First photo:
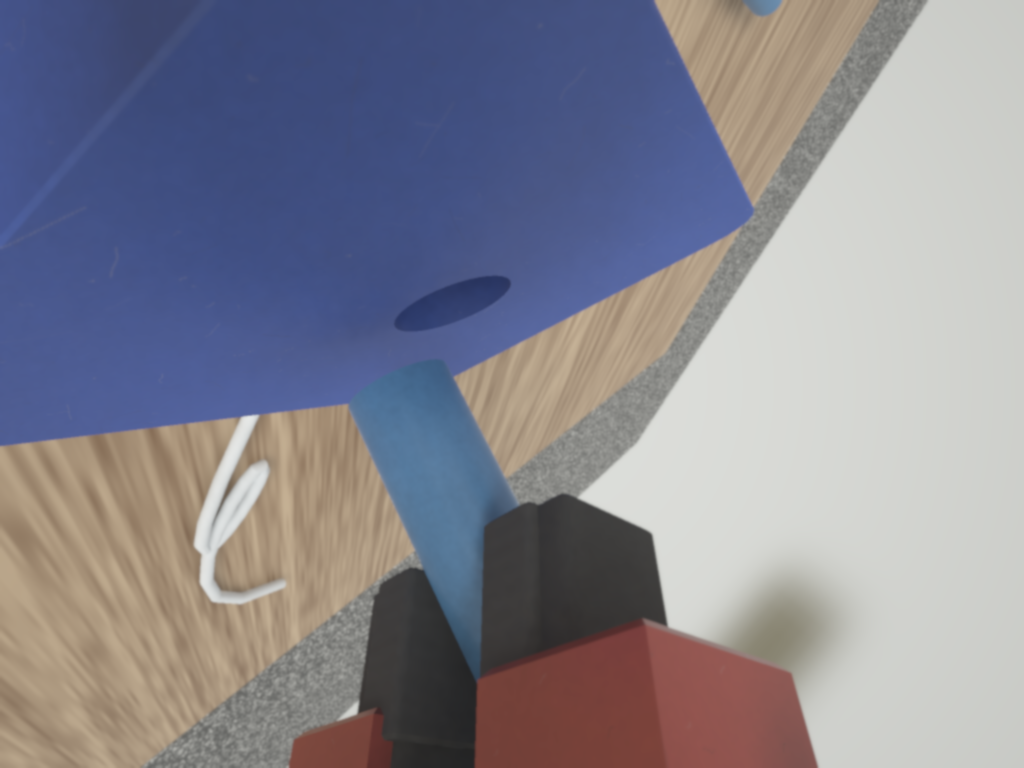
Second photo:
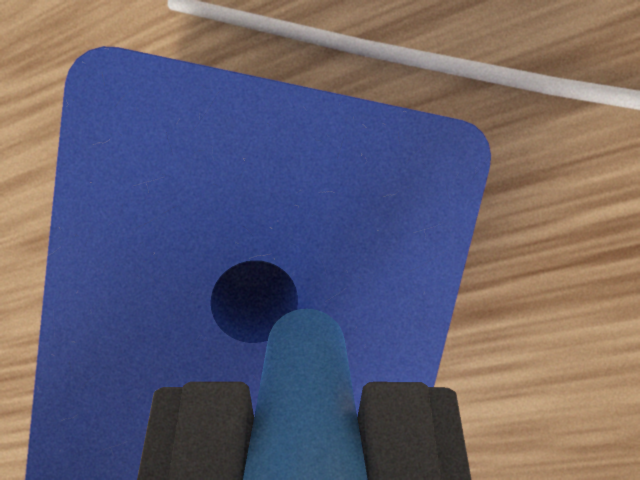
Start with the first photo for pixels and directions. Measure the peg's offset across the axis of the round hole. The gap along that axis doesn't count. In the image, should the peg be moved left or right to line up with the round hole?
Right
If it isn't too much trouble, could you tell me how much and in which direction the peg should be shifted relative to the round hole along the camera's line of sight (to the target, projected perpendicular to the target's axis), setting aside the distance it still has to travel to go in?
2 mm toward the camera
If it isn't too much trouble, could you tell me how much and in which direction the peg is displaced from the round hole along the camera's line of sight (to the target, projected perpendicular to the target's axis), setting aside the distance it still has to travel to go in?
2 mm away from the camera
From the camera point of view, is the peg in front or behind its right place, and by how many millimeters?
Behind, 2 mm
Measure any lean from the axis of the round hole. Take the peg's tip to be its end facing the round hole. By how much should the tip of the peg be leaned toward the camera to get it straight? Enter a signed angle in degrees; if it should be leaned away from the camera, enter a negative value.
5°
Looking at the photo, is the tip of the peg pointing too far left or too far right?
It's pointing too far left.
